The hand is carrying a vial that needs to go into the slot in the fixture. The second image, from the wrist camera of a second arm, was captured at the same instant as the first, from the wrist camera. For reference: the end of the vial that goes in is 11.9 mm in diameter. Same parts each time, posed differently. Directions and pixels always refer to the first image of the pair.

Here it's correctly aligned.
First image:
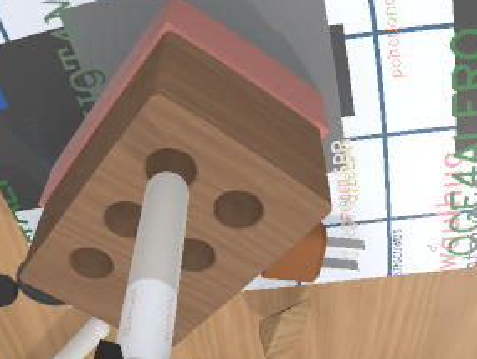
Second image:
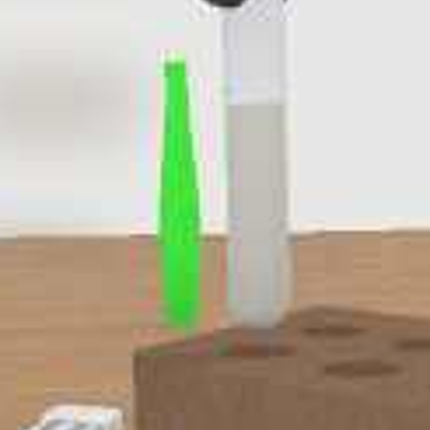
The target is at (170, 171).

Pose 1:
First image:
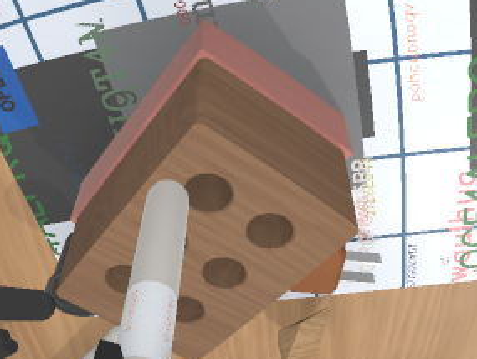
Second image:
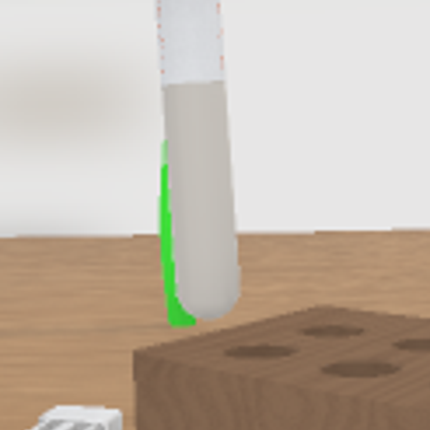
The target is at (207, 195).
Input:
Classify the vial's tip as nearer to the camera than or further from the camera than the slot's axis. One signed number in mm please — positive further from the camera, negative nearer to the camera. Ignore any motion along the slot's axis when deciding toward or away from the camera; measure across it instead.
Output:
-7
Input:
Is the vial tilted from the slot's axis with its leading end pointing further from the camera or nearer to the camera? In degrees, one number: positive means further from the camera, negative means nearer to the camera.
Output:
3
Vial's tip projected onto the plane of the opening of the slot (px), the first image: (172, 171)

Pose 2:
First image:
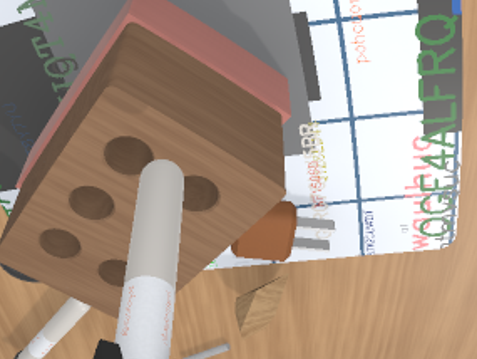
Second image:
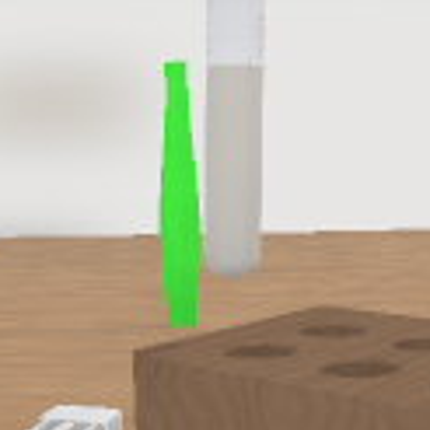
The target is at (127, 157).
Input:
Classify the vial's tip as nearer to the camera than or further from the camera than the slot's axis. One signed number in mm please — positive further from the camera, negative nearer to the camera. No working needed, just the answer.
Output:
-10
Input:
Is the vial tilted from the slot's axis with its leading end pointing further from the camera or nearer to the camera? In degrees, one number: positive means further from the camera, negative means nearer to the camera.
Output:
-1
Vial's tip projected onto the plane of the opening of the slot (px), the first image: (168, 140)

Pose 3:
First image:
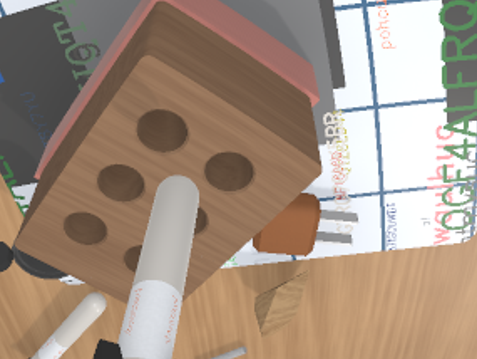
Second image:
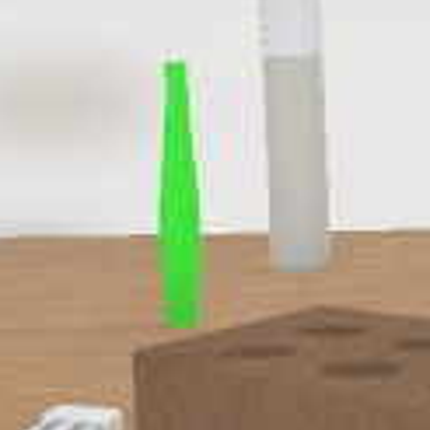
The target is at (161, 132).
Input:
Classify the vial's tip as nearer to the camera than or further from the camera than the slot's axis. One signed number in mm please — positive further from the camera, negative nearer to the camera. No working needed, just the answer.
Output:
7
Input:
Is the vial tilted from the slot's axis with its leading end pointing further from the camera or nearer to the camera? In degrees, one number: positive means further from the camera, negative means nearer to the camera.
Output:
1
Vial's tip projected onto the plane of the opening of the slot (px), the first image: (183, 155)

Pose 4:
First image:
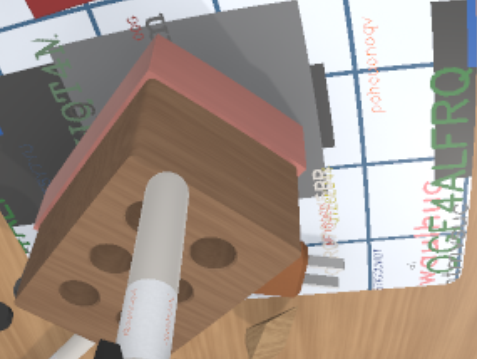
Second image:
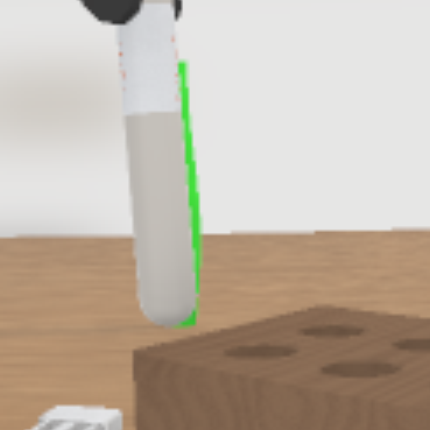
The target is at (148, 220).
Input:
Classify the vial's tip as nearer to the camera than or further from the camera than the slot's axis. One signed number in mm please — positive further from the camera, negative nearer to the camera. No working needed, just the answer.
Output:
-20
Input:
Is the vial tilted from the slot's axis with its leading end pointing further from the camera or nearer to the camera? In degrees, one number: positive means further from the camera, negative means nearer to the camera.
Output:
4
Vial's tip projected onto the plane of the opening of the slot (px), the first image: (170, 173)

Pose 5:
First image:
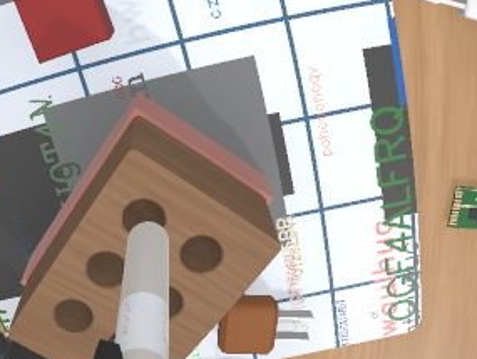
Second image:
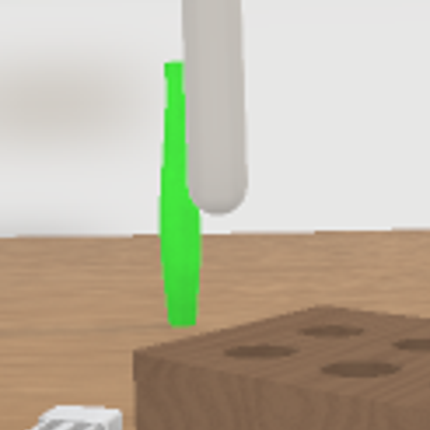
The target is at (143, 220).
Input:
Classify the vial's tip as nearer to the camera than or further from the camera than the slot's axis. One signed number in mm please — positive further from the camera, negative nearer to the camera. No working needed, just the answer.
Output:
-8
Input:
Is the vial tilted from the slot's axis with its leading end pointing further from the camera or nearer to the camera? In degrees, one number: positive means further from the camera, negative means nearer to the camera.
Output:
1
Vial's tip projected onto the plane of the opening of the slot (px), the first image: (150, 198)
